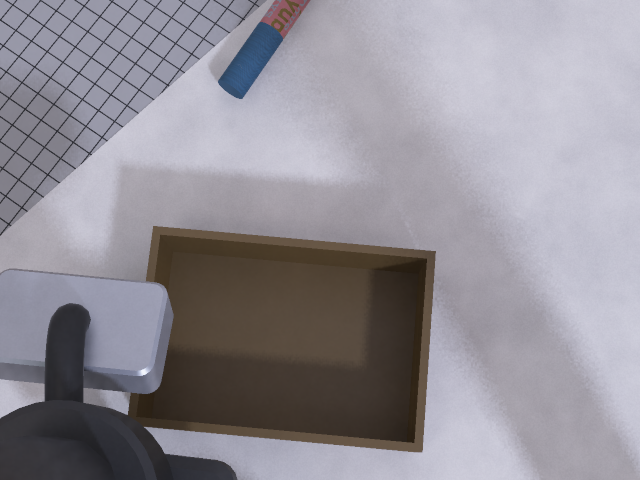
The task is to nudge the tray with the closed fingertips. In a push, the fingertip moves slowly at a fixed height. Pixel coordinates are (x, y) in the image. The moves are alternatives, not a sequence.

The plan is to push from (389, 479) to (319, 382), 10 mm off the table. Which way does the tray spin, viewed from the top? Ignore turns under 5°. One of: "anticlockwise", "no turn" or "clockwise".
anticlockwise

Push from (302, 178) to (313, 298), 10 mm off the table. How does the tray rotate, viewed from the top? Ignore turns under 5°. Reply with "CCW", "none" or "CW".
CW

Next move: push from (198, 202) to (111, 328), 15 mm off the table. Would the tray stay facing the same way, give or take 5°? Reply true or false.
false

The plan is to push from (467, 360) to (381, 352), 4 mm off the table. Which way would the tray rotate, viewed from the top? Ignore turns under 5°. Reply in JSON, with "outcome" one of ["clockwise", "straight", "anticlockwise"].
{"outcome": "straight"}

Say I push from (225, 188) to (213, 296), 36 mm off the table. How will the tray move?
It slides, and turns counterclockwise by about 20° (seen from above).

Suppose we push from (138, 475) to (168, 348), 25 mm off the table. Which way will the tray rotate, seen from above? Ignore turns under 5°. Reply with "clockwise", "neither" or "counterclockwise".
clockwise

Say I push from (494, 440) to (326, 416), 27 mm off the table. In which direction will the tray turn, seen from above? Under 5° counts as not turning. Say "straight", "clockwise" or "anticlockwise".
clockwise

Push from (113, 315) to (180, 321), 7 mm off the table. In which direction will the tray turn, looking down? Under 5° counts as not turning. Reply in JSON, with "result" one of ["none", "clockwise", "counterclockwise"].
{"result": "none"}

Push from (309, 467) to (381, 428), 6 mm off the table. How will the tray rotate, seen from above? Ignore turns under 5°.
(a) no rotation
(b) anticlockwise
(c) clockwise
b

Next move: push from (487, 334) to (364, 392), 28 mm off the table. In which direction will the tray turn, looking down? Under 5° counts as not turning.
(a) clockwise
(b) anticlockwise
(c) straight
a
